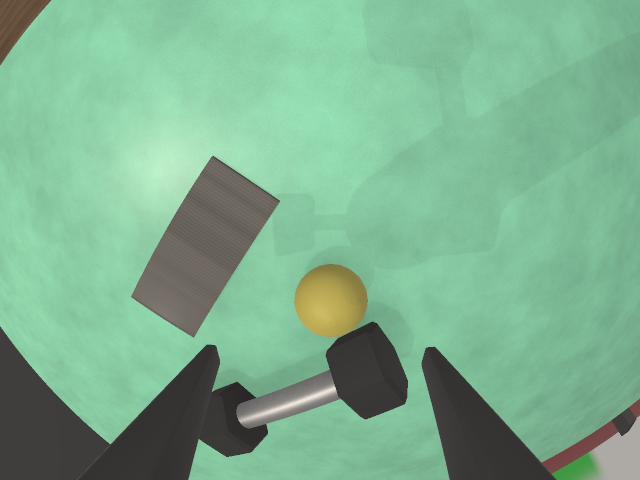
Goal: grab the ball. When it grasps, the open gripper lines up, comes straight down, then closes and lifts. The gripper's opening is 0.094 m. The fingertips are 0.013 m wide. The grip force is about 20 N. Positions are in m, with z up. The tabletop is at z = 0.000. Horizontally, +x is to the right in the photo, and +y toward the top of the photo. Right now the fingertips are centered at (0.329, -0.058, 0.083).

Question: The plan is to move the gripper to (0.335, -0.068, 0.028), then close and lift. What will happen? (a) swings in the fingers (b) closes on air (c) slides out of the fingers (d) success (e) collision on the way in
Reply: d

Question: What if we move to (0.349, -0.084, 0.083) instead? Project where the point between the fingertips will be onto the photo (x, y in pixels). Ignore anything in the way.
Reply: (359, 393)

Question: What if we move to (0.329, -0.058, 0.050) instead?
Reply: (321, 314)
